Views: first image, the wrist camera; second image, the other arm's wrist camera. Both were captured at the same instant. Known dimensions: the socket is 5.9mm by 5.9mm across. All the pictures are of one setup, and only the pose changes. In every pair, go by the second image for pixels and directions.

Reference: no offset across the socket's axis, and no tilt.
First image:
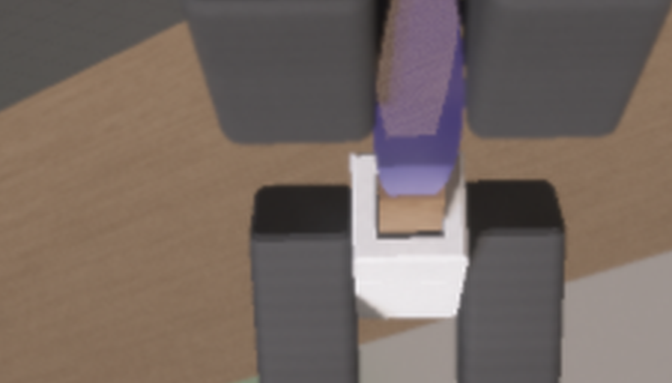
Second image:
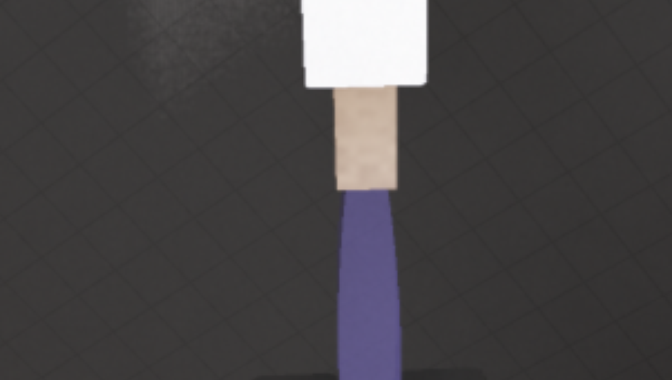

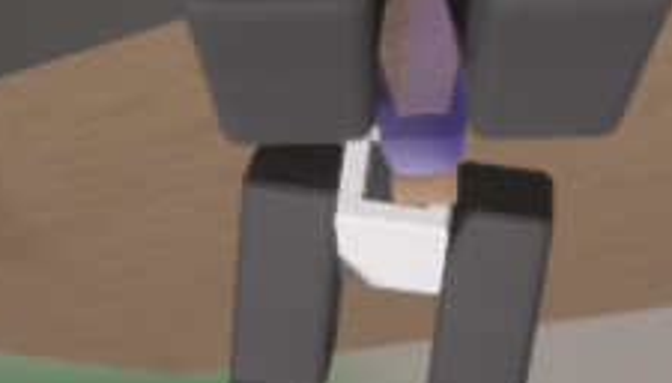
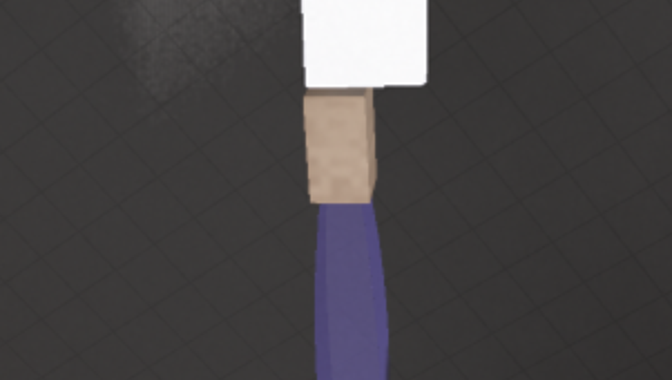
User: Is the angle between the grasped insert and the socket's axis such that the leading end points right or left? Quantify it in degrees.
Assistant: Left, 1.6°
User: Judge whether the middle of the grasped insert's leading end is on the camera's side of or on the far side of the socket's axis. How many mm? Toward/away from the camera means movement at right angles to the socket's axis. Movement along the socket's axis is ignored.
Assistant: Camera's side, 0.6 mm
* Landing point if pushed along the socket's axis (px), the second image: (337, 66)

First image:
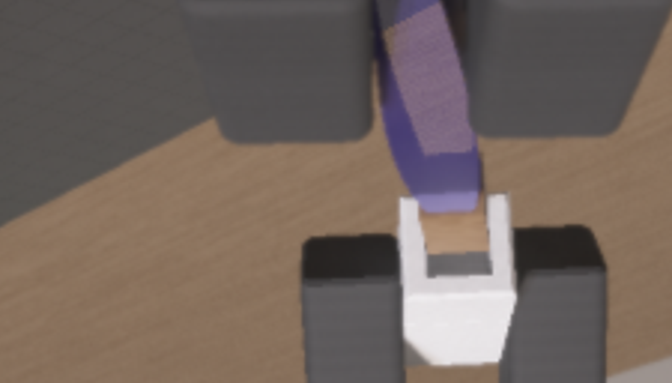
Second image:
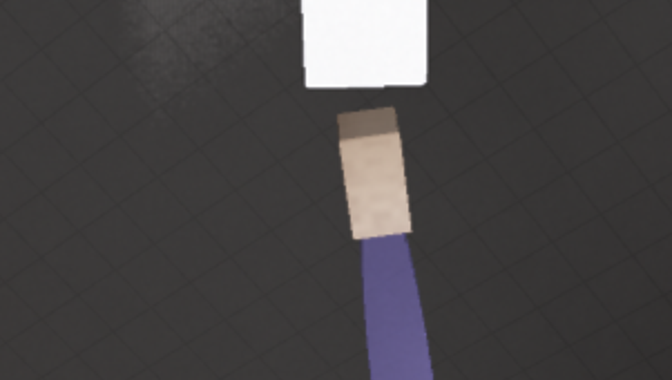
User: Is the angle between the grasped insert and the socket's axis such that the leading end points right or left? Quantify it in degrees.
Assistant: Left, 6.1°
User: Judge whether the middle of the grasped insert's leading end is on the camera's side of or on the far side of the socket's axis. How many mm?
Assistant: Camera's side, 0.1 mm
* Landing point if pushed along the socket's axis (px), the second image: (366, 63)
